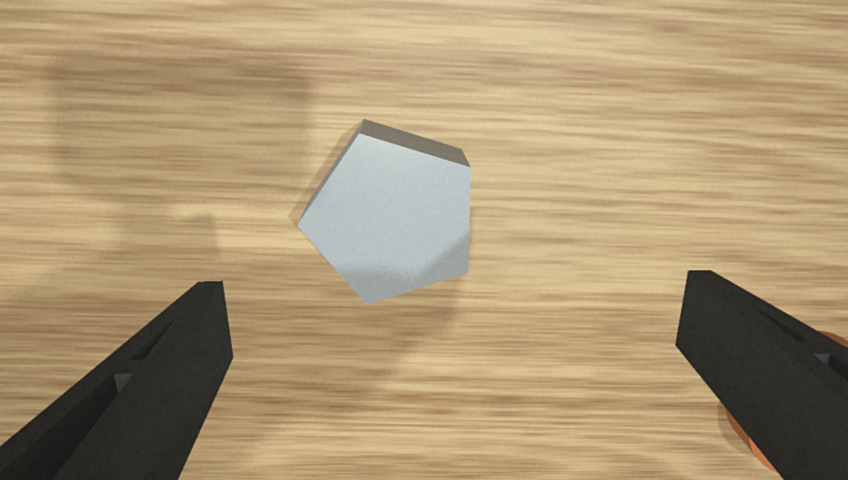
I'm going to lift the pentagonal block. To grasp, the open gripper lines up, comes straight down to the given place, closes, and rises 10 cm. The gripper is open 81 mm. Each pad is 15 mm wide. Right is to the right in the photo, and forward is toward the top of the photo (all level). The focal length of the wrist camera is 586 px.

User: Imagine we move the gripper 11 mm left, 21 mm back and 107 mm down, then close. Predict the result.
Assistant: It's held firmly, and lifts cleanly.

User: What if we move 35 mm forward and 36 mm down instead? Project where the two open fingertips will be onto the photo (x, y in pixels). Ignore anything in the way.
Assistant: (253, 89) and (632, 85)

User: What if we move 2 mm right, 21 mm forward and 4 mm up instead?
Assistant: (214, 214) and (723, 205)

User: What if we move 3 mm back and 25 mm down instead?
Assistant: (260, 275) and (628, 267)

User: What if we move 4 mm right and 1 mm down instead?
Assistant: (252, 317) and (701, 306)
